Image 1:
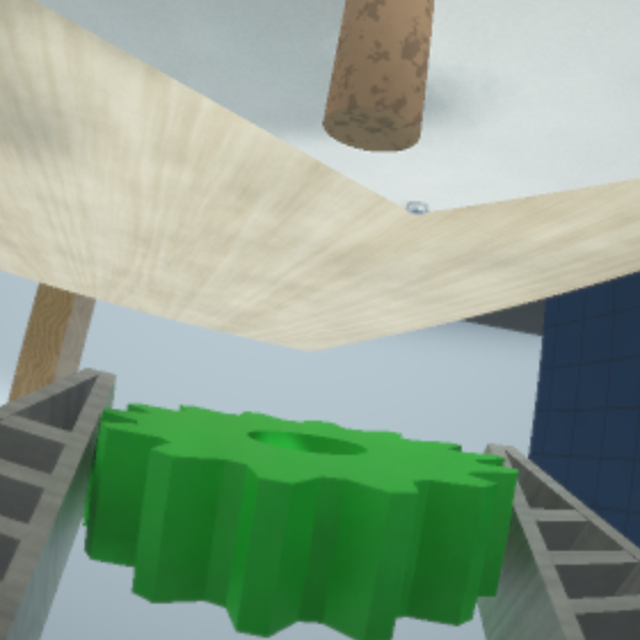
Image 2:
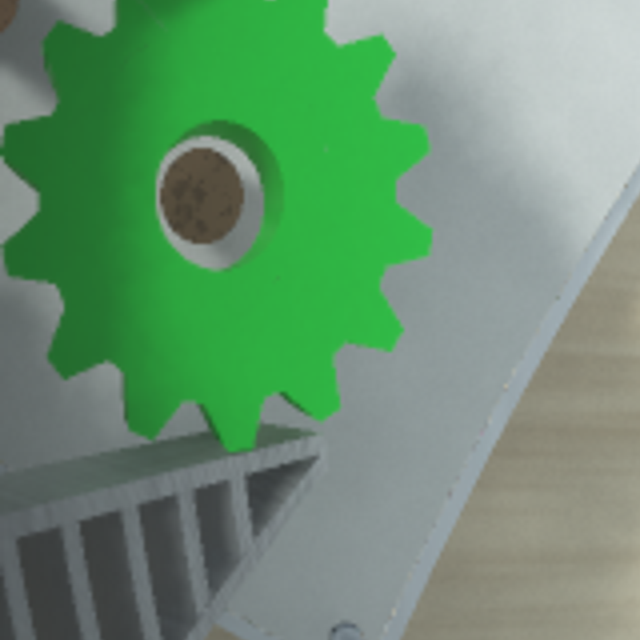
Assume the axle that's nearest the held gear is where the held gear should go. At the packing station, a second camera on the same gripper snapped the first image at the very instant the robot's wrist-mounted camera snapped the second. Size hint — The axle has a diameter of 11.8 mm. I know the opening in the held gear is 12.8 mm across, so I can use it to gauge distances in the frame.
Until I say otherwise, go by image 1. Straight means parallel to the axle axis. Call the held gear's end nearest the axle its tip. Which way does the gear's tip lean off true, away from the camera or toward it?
Toward

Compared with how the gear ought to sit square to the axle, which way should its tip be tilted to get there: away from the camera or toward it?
Away from the camera

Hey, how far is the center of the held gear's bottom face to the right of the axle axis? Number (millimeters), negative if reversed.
-1.0

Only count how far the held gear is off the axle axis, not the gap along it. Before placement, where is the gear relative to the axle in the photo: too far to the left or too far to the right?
It's too far to the left.
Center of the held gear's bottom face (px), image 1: [307, 442]
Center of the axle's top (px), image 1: [371, 131]
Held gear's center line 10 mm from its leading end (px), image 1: [293, 530]
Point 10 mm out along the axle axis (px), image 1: [358, 209]
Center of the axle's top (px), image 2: [201, 196]
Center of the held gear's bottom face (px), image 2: [206, 204]
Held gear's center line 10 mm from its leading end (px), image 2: [216, 197]
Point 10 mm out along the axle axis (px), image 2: [201, 195]
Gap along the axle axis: 36.4 mm
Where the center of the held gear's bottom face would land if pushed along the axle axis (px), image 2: [208, 203]
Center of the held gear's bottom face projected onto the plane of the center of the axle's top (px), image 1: [362, 132]

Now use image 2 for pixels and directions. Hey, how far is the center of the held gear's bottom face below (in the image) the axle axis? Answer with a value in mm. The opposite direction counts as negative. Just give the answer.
+0.9

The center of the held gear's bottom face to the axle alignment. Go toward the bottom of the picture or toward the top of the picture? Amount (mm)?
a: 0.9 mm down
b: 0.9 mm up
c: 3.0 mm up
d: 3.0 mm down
b

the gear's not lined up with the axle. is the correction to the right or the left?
to the left

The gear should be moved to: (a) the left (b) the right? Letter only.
a
